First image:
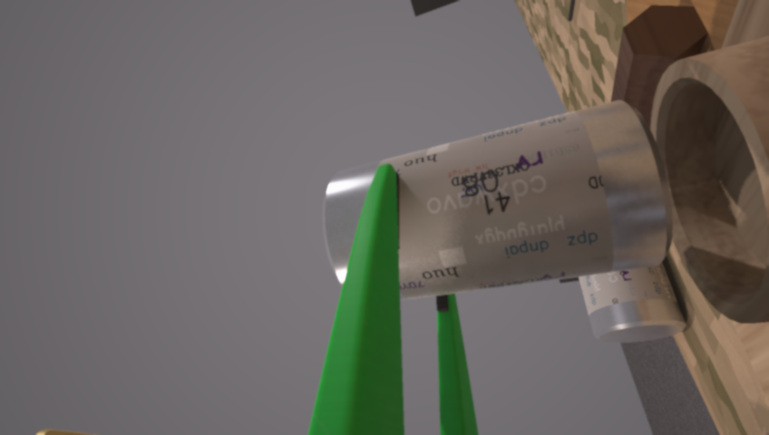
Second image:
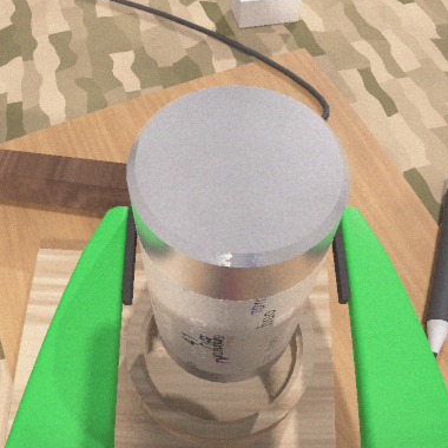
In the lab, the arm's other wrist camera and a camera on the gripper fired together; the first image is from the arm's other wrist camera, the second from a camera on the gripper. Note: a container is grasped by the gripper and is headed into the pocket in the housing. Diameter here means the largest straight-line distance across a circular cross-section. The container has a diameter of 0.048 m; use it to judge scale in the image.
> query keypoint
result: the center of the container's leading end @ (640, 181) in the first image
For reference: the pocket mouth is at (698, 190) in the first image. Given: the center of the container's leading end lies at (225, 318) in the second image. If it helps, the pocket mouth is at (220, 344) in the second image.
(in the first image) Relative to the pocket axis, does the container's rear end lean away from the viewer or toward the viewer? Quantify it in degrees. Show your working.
If it were straight, the container would be seen about 76° from end-on
It's seen about 76° from end-on
Its rear end leans 76 - 76 = 0°
So: 0°

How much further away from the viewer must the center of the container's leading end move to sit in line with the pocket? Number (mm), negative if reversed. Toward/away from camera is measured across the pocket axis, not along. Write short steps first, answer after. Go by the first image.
The first image: leading end at (640, 181), pocket at (698, 190)
The second image: leading end at (225, 318), pocket at (220, 344)
Let g be the gap along the axis, d the offset away from the first image's camera, and s the offset downward in the first image
s ≈ -5.4 mm
In the first image it looks 12.3 mm out along the axis: 0.95 g + 0.32 d + 0.01 s = 12.3
In the second image it looks 0.7 mm across the axis (right is positive): -0.9 d - 0.43 s = 0.7
Solving: g = 12.4 mm, d = 1.8 mm
So: -1.8

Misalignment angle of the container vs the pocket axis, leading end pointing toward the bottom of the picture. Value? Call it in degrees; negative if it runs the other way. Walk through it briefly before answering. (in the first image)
Leading end at (640, 181)
50 mm back along its center line: (467, 215)
If it were straight, that would be at (467, 215)
The difference has a component of 0.0 px toward the bottom of the picture
At about 3.08 px/mm, that's 0.0 / 3.08 = 0.0 mm
Its rear end leans asin(0.0 / 50) = 0° that way
So: 0
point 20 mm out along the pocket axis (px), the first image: (616, 205)
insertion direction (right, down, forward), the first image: [0.93, -0.20, -0.32]
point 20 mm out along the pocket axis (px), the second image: (222, 325)
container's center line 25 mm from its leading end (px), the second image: (228, 289)
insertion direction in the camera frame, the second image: [0.02, 0.55, 0.84]
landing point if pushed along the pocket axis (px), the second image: (224, 330)
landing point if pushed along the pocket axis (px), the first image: (691, 171)

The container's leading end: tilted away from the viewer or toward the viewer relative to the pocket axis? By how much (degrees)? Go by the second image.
0°
